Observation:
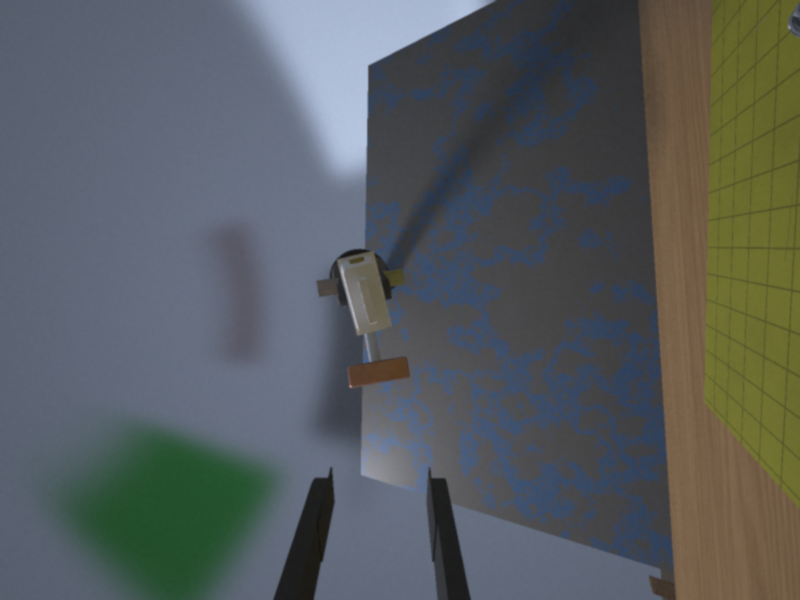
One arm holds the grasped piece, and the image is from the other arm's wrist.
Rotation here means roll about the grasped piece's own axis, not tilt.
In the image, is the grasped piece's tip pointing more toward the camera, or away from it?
toward
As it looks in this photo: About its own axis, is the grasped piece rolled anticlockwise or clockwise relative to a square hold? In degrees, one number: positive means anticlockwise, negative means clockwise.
6
